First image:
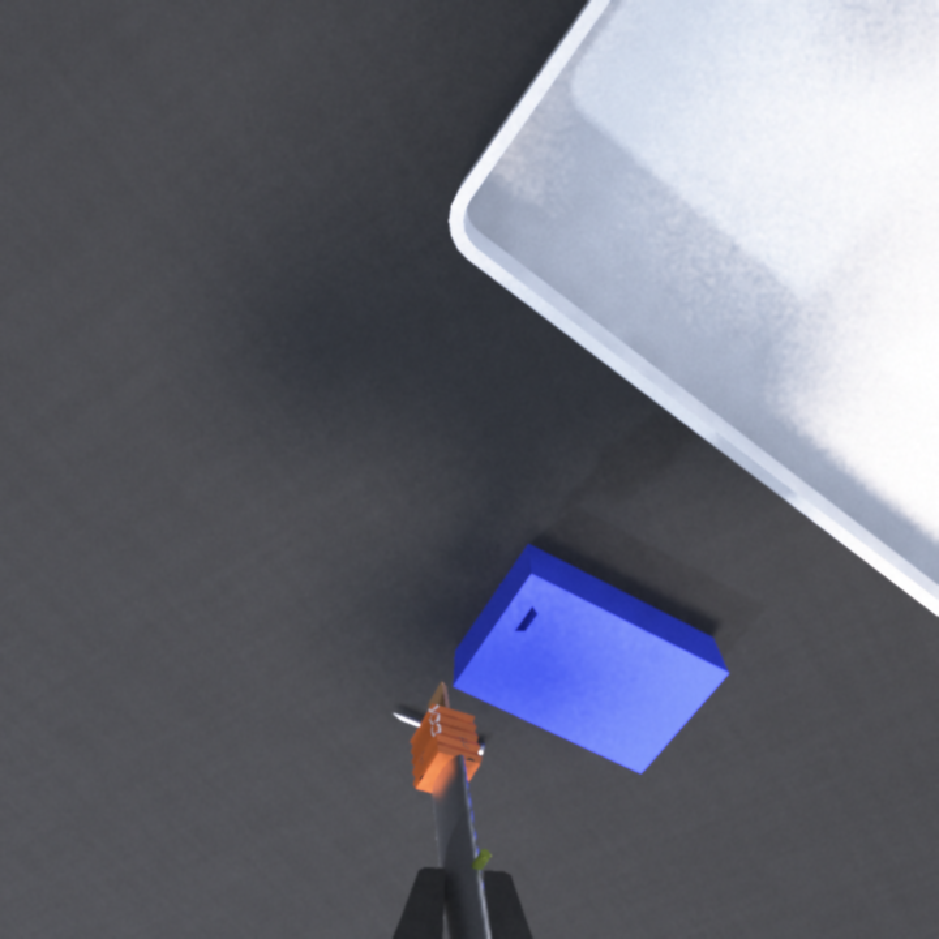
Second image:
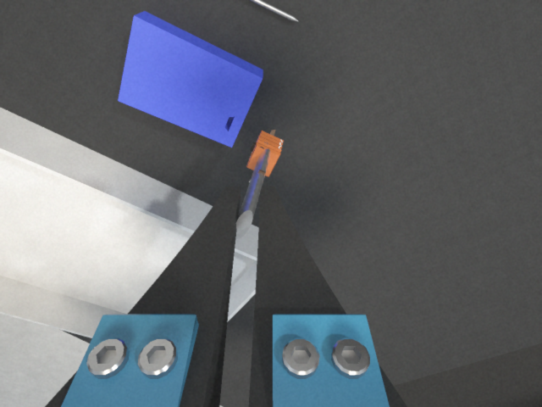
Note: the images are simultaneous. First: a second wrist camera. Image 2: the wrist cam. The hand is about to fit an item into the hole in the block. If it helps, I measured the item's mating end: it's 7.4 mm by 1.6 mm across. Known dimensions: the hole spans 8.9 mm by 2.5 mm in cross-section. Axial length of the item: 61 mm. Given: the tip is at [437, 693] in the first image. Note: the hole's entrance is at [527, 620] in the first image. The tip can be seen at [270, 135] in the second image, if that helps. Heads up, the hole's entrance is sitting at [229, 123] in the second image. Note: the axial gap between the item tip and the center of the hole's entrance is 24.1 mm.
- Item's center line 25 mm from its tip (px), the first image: [448, 781]
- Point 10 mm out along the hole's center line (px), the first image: [529, 645]
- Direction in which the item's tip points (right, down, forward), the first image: [-0.11, -0.43, 0.90]
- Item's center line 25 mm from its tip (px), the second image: [262, 163]
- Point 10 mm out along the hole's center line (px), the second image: [227, 131]
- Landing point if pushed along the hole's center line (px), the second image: [270, 114]
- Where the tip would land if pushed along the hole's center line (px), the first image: [443, 629]
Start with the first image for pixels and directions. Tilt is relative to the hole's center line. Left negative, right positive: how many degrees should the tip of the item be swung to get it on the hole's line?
8°
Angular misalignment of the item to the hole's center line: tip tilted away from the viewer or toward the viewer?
Toward
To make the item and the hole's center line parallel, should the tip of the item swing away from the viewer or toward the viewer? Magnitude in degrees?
Away, 2°
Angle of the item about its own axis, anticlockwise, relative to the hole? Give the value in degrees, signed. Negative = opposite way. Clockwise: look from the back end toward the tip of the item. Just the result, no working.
3
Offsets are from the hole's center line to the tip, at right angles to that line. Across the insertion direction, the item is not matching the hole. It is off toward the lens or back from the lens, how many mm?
Back from the lens, 3 mm.
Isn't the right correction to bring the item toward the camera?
Yes
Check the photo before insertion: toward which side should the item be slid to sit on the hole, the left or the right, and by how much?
The right, 21 mm
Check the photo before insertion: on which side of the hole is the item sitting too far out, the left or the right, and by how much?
The left, 21 mm
